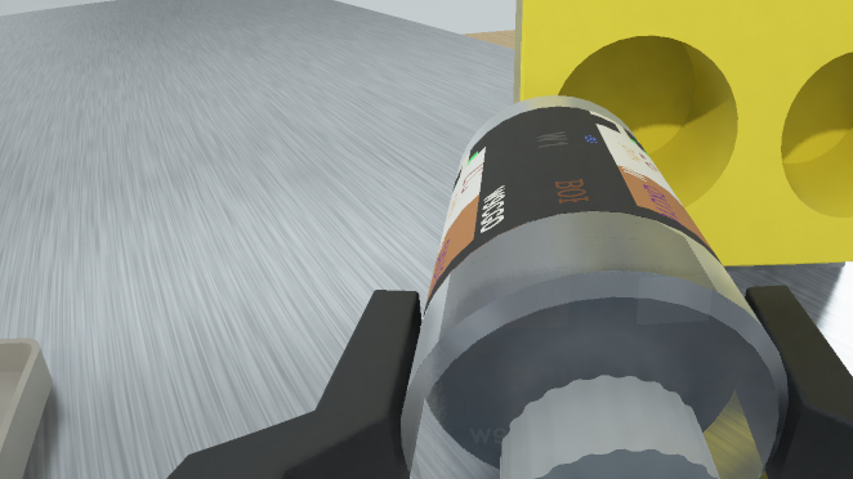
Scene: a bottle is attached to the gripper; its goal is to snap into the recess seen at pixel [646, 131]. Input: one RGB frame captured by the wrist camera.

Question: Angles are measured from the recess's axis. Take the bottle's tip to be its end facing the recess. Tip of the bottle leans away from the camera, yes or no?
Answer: Yes

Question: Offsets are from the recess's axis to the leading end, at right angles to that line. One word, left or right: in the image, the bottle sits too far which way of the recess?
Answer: left

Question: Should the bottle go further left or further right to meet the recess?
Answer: right

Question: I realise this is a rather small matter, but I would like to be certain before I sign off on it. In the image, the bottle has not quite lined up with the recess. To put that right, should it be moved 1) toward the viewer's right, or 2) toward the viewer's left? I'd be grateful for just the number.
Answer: 1

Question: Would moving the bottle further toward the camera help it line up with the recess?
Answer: Yes

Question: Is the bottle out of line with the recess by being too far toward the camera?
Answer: No

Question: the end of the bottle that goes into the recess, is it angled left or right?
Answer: left
